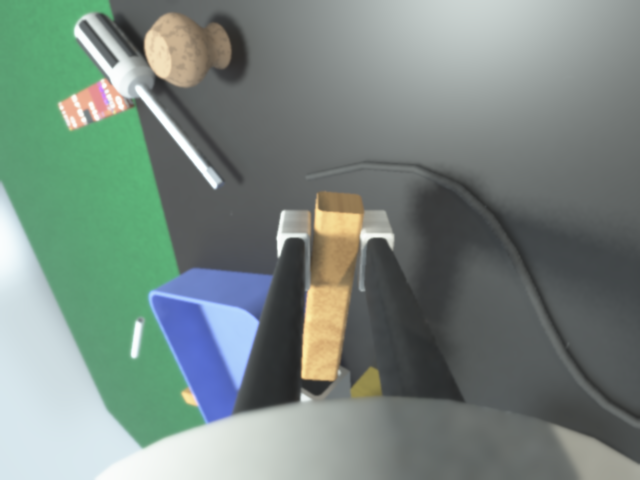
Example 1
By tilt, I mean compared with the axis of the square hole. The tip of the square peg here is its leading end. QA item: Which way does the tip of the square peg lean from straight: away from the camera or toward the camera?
The tip leans 2.3° away from the camera.
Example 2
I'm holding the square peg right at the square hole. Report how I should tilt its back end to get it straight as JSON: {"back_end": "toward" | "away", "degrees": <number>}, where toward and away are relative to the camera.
{"back_end": "away", "degrees": 2.3}
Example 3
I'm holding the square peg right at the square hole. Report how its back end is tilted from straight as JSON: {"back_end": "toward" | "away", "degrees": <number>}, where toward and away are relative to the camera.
{"back_end": "toward", "degrees": 2.3}
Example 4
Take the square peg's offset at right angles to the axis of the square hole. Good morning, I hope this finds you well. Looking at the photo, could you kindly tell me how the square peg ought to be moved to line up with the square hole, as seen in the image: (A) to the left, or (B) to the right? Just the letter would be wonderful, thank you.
A
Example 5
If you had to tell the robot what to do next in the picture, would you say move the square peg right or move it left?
I'd say move it left.
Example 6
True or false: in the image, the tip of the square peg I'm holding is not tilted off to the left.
False
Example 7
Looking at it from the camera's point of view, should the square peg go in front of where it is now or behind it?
front
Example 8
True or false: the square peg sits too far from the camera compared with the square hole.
True
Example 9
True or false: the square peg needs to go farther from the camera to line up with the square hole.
False
